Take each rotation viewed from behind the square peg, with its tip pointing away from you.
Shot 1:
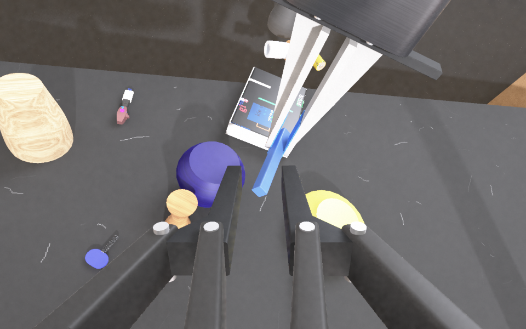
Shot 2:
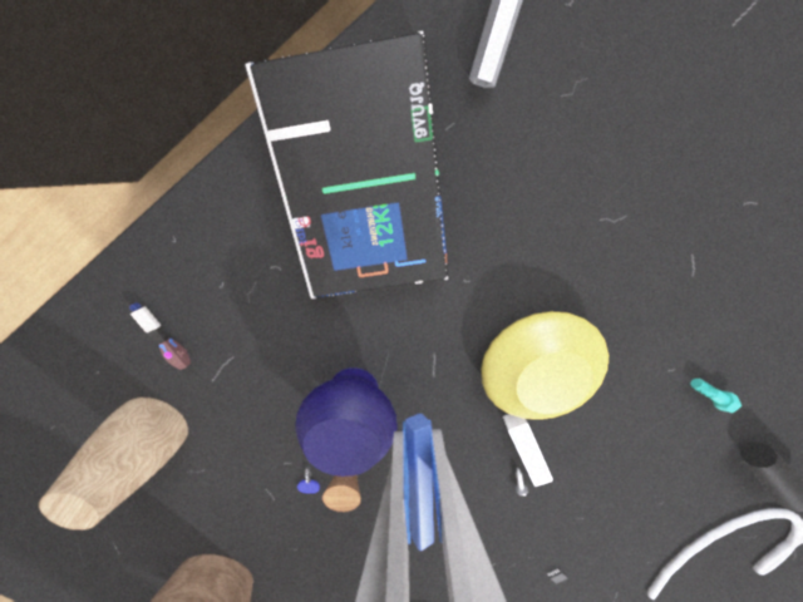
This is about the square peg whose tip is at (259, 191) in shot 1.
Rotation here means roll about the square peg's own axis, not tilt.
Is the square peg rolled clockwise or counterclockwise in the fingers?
counterclockwise
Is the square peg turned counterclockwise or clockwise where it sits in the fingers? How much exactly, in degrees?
counterclockwise, 29°
